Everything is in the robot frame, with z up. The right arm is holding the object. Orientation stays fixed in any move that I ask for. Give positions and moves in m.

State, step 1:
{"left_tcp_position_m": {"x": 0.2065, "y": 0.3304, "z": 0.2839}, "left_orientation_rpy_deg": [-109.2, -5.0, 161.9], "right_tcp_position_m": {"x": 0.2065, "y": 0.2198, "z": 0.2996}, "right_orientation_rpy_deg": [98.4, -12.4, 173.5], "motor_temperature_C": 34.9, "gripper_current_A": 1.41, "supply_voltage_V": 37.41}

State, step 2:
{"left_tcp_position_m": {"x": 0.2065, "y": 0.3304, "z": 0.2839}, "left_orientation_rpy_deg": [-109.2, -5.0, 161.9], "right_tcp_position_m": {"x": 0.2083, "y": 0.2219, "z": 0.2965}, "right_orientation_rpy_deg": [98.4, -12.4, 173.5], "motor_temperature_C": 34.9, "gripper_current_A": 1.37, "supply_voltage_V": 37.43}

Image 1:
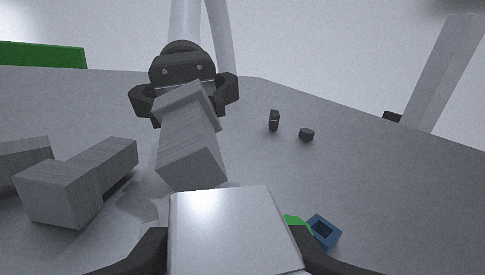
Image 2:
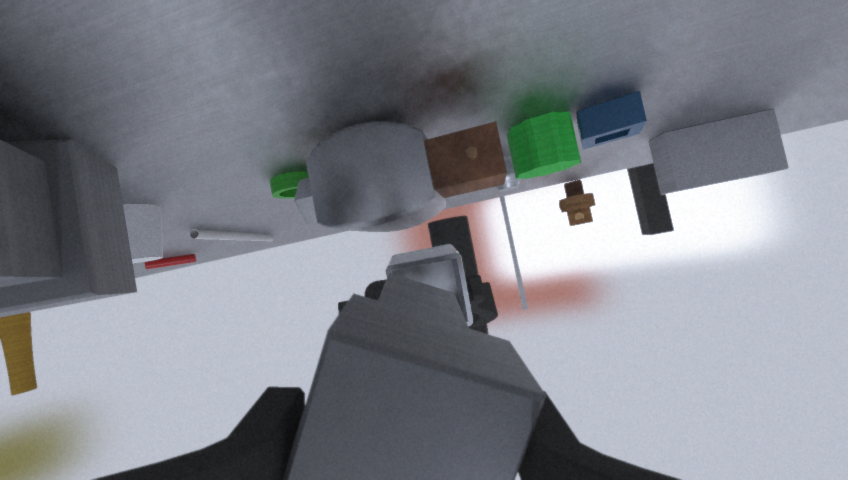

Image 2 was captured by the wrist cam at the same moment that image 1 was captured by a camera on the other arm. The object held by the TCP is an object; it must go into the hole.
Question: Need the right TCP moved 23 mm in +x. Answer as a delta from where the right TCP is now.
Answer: {"x": 0.0230, "y": 0.0000, "z": 0.0000}
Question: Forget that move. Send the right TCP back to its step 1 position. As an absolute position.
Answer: {"x": 0.2065, "y": 0.2198, "z": 0.2996}
